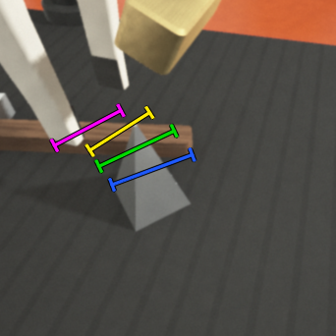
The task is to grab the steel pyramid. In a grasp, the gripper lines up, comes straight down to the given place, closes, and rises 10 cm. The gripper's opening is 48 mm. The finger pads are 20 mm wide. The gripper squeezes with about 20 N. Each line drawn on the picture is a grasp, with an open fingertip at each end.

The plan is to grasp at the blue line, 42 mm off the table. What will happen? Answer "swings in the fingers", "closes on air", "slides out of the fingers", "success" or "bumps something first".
success
